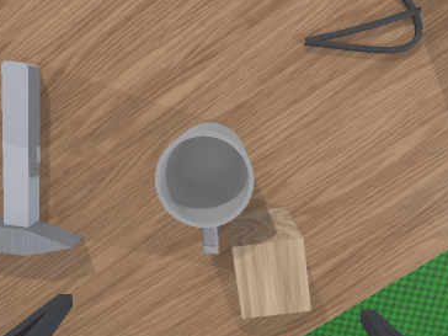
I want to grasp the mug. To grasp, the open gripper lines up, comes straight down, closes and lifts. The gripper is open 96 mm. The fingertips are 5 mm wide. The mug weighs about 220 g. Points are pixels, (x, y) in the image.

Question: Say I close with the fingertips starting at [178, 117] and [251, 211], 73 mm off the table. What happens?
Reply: It's held firmly, and lifts cleanly.
